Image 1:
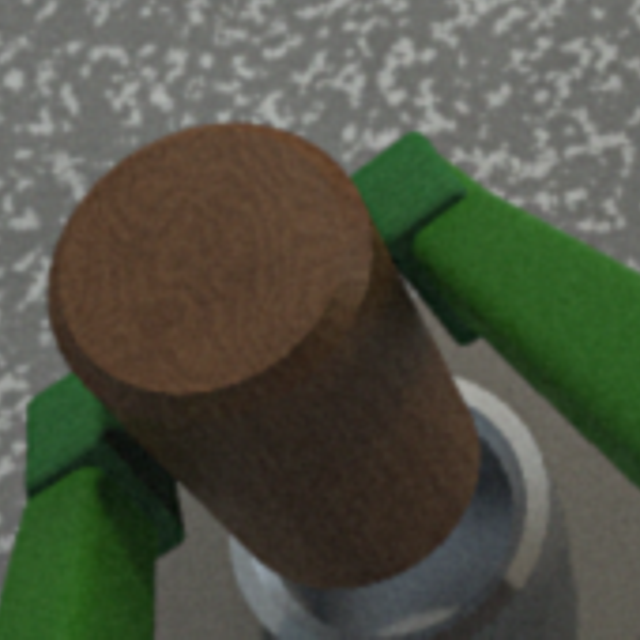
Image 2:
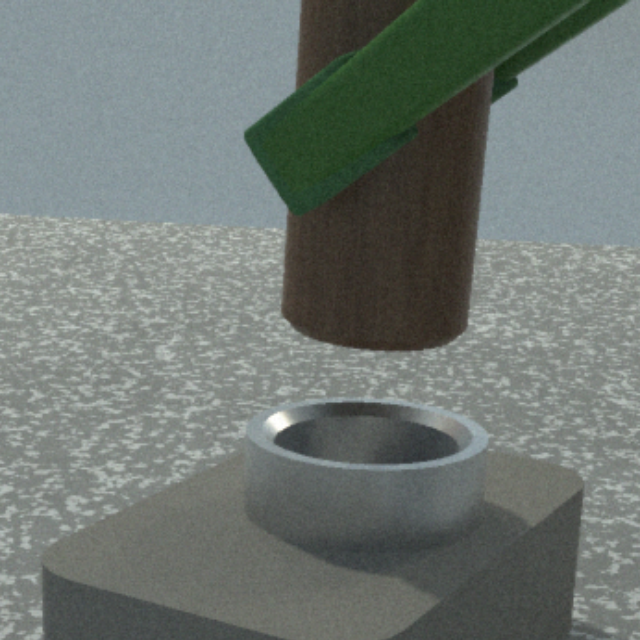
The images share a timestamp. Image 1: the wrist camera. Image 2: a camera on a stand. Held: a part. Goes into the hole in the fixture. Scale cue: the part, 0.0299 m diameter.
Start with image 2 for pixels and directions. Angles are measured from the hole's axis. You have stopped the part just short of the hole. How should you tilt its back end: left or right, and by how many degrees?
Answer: Left, 2°
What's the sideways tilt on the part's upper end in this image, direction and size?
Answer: Right, 2°
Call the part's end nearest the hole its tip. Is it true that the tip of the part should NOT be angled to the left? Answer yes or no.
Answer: yes
